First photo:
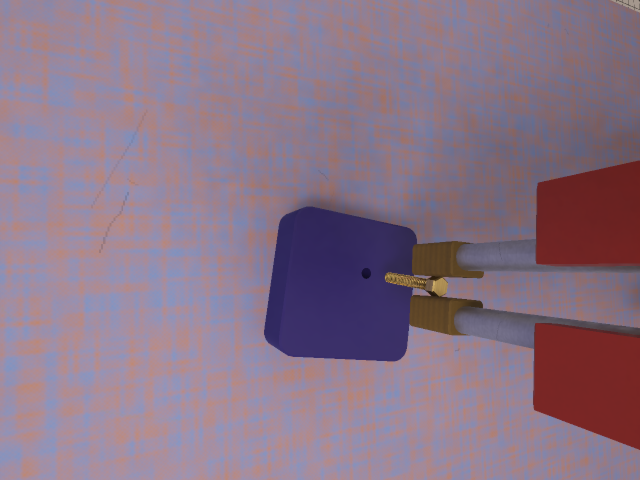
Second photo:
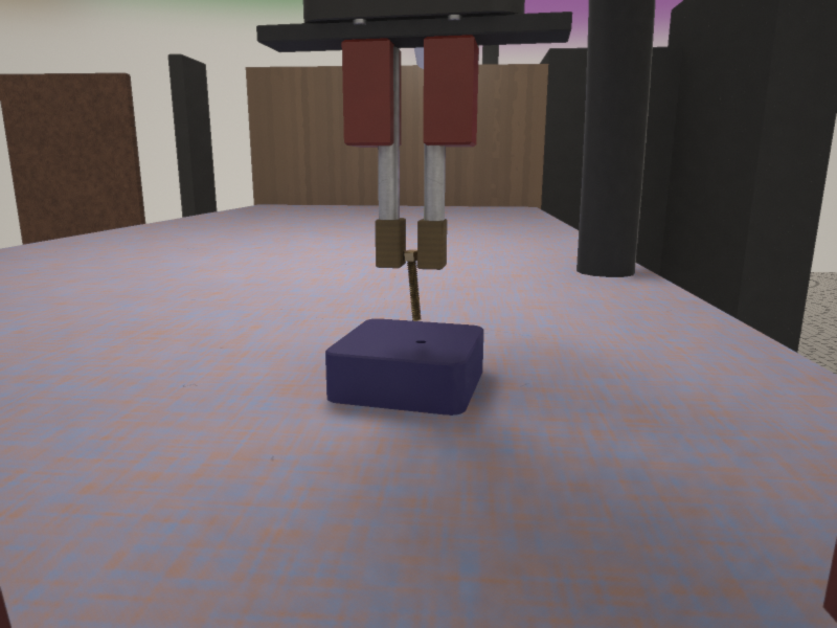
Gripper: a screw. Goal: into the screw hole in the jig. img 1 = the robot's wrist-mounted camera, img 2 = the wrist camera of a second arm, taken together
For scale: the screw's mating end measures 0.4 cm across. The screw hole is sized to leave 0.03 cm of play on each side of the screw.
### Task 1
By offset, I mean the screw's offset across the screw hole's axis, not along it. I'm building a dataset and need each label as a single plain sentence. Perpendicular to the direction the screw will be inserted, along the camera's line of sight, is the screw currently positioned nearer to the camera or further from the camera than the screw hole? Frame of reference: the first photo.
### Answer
It is positioned further from the camera.
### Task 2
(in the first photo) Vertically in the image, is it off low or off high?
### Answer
Low
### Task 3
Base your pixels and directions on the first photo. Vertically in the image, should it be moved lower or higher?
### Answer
Higher
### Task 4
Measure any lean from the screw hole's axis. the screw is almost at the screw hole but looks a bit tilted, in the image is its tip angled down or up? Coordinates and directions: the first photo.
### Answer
its tip is angled up.
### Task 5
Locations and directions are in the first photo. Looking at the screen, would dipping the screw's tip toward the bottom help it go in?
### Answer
Yes
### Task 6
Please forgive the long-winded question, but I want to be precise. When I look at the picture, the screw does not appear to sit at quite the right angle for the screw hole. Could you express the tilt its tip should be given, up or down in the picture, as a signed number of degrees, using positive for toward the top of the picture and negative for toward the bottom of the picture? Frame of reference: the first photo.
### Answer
-5°
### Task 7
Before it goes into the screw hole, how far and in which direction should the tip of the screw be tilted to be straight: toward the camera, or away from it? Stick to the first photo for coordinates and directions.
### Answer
2° away from the camera
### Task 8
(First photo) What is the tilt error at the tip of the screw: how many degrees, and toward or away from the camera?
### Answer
2° toward the camera
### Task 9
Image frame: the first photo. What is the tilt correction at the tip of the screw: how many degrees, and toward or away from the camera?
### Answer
2° away from the camera
